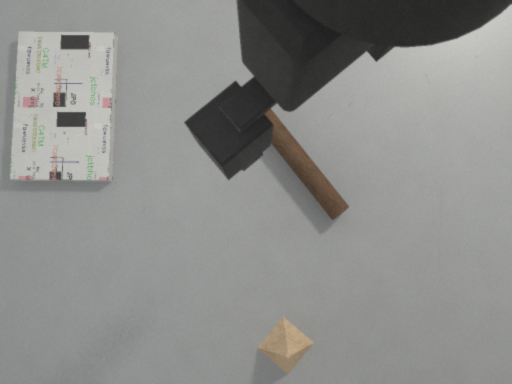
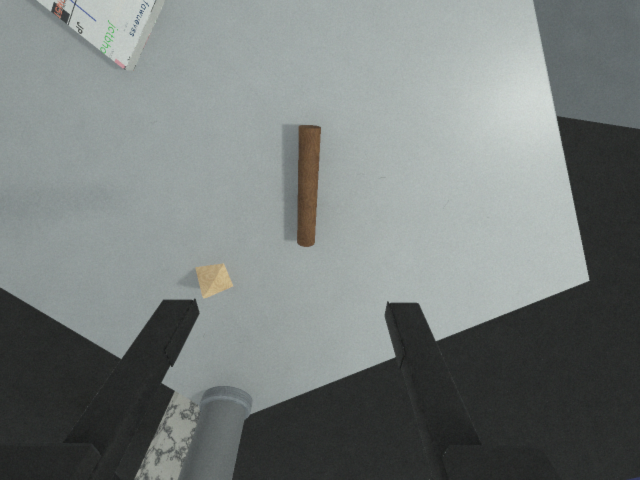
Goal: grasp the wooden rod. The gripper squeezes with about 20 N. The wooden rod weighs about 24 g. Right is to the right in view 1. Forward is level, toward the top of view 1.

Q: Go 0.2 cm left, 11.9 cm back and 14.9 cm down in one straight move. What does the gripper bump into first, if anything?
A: Nothing
